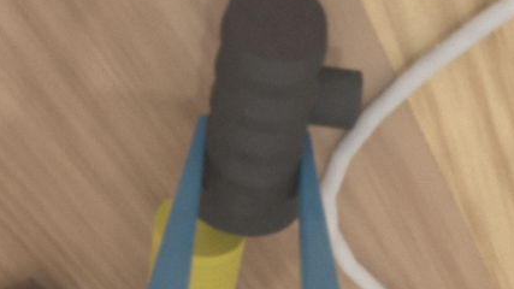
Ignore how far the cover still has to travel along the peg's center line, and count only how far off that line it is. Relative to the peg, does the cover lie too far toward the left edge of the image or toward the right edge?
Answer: It lies too far toward the right edge.
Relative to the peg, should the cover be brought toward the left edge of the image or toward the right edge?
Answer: It should be brought toward the left edge.
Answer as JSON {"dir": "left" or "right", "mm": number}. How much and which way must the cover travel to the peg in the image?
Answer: {"dir": "left", "mm": 8}
